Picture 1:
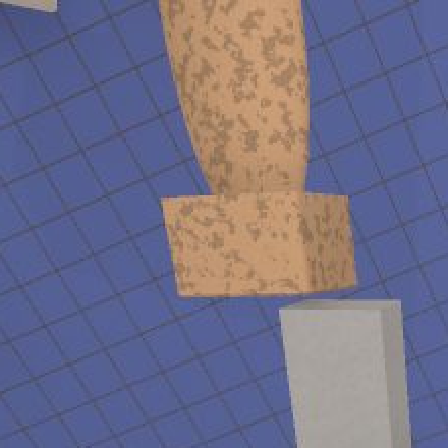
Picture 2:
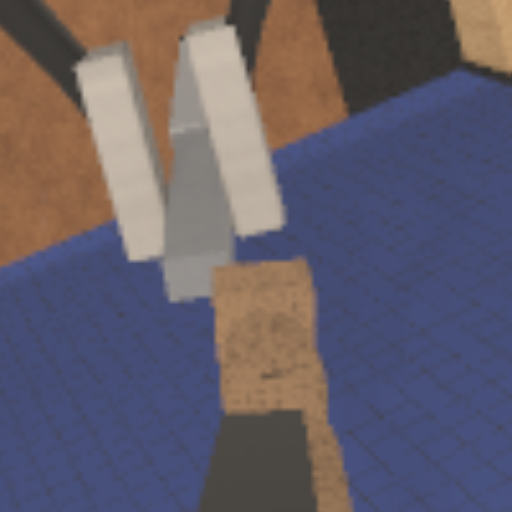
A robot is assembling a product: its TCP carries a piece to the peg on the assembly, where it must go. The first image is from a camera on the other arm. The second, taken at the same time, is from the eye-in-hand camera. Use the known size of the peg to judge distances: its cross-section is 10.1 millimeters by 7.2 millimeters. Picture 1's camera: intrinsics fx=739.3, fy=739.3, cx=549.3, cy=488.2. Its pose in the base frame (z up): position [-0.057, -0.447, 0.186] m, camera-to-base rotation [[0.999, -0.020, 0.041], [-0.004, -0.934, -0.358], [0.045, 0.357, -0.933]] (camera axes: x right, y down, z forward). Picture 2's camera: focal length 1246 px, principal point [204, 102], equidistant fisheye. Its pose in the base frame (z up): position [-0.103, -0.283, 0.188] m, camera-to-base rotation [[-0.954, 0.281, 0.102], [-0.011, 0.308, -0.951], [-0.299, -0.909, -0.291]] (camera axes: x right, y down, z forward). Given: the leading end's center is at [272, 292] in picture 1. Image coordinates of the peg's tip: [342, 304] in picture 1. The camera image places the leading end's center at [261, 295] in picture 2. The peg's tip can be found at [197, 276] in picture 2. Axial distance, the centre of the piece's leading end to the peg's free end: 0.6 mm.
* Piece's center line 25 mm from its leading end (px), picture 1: [233, 25]
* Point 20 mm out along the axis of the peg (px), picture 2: [194, 338]
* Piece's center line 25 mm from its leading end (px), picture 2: [273, 381]
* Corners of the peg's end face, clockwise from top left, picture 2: [161, 260], [226, 251], [233, 292], [169, 302]
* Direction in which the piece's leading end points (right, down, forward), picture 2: [-0.02, -0.33, 0.94]
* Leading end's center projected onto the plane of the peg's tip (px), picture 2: [261, 293]
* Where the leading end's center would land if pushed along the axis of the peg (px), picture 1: [273, 298]
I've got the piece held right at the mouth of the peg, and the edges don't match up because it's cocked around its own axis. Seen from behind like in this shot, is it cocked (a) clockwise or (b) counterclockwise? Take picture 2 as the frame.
a
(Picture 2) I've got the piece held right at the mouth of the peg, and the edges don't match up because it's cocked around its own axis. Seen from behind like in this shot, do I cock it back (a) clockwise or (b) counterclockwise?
b
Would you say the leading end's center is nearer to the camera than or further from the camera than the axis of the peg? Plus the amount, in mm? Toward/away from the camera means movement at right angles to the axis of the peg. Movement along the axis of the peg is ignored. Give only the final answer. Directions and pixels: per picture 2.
Further, 3.0 mm
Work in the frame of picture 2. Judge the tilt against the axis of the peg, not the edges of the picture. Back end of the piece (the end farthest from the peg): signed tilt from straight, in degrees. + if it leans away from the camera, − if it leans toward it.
2°
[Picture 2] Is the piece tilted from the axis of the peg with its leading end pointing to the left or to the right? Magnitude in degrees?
Left, 2°
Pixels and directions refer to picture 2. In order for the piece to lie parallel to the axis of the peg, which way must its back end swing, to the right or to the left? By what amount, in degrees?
Left, 2°
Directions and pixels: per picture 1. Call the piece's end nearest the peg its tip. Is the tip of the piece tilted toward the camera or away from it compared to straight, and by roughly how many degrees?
Toward the camera, 3°
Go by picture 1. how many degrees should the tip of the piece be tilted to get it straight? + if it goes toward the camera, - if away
-3°
